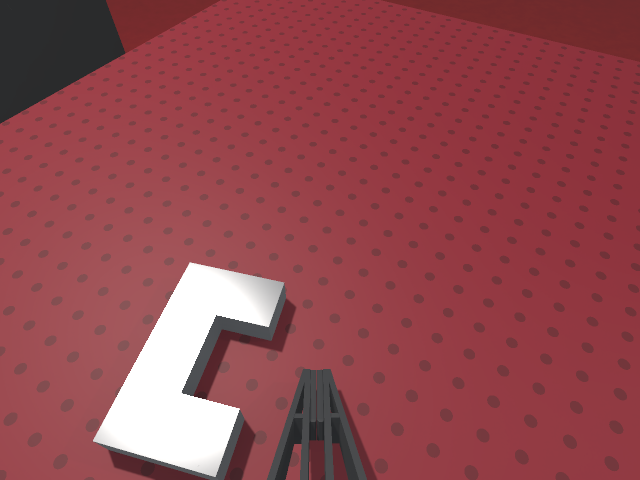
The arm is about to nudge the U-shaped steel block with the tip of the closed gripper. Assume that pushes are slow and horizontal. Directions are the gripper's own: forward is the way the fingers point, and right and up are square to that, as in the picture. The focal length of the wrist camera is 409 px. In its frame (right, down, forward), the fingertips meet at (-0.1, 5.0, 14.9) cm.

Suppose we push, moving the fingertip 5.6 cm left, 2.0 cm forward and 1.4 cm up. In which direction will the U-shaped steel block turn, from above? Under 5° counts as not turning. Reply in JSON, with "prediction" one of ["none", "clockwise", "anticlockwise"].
{"prediction": "anticlockwise"}

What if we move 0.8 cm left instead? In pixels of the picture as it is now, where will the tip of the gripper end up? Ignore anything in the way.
(295, 378)

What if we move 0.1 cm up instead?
(316, 374)
